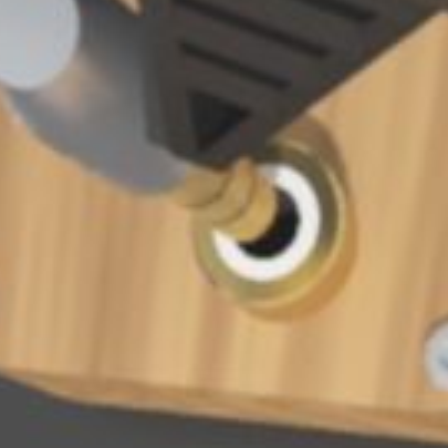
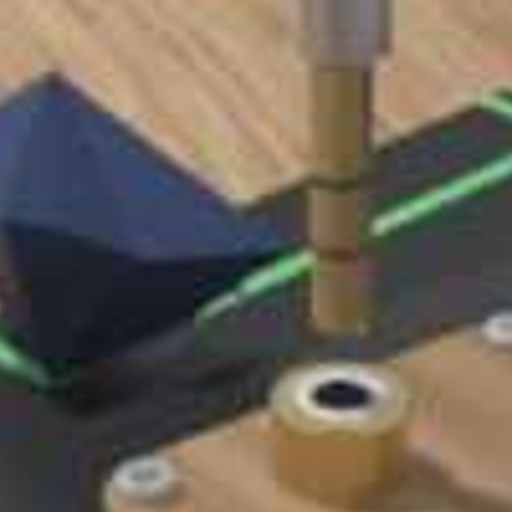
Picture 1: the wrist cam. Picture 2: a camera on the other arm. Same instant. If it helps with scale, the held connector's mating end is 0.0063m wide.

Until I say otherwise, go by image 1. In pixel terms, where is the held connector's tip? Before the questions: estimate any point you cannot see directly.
(244, 206)

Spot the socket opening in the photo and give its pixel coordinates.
(265, 222)

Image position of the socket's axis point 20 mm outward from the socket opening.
(214, 166)

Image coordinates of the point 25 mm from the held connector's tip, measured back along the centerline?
(165, 141)

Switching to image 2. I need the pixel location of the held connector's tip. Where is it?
(341, 326)

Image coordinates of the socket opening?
(341, 395)

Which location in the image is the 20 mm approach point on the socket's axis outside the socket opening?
(346, 225)

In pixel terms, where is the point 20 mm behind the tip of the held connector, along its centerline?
(341, 145)

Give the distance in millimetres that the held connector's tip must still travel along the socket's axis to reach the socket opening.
8.1 mm

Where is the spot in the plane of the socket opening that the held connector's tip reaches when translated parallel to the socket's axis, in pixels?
(340, 393)

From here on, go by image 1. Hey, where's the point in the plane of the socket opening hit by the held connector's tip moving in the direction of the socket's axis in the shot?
(263, 227)

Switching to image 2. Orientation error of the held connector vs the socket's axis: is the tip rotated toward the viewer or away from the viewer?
toward

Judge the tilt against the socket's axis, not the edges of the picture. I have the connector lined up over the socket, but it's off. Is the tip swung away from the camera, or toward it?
Toward the camera.
